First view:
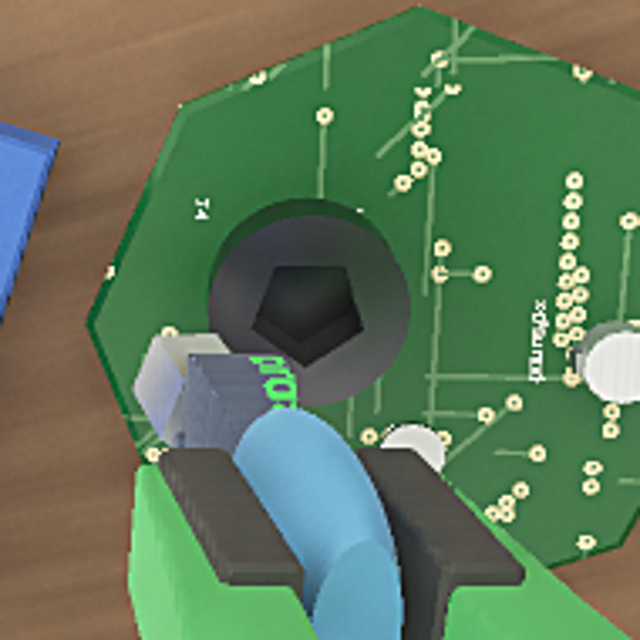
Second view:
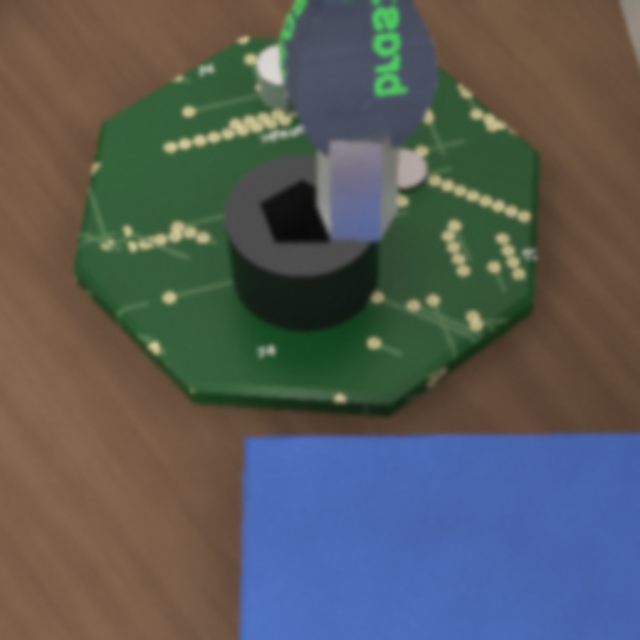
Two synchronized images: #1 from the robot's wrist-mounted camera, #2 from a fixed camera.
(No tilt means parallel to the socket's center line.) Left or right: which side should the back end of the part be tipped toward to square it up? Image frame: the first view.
Left
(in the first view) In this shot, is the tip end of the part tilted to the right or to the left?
It's tilted to the left.
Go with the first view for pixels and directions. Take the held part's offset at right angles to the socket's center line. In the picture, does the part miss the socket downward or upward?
It misses downward in the picture.
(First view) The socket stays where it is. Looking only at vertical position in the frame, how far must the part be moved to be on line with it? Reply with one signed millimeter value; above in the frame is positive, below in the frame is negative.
+4.2 mm
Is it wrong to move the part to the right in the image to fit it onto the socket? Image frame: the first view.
No
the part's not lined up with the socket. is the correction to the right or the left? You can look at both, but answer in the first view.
to the right
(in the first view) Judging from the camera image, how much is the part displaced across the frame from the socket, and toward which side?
12.5 mm toward the left
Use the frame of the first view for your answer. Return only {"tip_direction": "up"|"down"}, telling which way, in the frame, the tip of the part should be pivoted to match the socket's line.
{"tip_direction": "down"}
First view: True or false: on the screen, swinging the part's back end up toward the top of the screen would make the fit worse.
False
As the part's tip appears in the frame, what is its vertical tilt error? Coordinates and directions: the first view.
Tip tilted up
